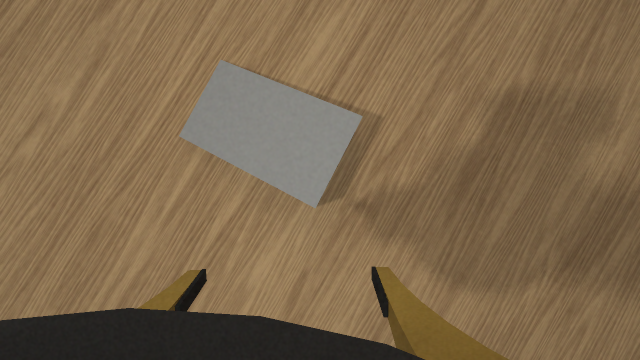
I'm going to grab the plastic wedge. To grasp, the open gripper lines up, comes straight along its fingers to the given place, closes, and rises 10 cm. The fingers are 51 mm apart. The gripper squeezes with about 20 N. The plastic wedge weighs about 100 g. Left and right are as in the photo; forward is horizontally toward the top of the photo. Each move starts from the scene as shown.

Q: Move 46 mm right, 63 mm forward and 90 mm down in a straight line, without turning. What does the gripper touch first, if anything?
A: The plastic wedge

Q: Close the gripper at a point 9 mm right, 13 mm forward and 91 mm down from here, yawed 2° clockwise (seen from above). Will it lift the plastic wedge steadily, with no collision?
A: No.

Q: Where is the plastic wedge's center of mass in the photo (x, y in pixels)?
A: [285, 139]

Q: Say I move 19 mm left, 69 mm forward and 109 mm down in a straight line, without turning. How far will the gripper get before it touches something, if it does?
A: About 99 mm

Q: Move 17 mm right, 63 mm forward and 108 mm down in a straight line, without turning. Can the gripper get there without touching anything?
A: No.
